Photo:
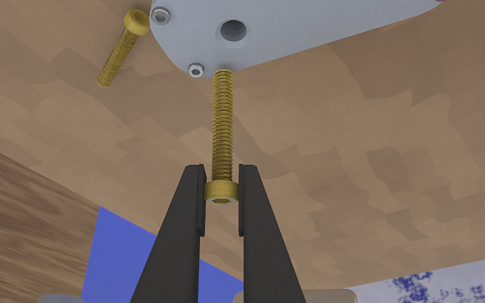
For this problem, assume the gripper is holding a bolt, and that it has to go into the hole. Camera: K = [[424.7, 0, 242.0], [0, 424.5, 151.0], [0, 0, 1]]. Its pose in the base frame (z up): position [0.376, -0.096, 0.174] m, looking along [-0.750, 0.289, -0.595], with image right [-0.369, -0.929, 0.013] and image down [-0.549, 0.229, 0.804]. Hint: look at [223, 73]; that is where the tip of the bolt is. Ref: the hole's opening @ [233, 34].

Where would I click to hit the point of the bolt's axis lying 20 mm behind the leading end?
[222, 134]
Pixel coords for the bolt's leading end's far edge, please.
[223, 79]
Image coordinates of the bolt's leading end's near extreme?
[223, 68]
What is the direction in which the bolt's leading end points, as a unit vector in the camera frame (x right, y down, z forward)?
[0.00, -0.93, 0.37]
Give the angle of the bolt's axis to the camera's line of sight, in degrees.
58
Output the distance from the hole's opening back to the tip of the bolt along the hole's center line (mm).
2
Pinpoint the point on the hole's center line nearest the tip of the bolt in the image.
[233, 38]
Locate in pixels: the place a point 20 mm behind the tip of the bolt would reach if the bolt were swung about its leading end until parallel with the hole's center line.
[222, 125]
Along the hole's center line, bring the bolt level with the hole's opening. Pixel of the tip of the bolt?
[223, 69]
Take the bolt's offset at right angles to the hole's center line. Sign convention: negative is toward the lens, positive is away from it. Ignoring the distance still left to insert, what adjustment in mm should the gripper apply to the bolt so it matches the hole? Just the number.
-13
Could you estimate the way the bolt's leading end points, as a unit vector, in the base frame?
[0.23, -0.11, -0.97]
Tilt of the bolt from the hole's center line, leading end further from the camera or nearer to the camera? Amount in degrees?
15 degrees nearer
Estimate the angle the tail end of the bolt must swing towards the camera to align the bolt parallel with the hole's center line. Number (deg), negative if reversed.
15
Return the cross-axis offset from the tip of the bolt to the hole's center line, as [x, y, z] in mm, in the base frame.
[11.0, -7.7, 0.0]
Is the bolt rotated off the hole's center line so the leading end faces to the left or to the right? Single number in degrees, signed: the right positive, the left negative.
0
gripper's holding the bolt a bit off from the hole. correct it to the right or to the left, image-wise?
to the right
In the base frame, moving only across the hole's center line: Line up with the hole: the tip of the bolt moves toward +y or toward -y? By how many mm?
8 mm -y
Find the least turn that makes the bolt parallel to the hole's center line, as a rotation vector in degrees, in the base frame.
[6, 13, 0]
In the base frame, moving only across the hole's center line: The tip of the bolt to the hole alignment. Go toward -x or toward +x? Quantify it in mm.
11 mm +x
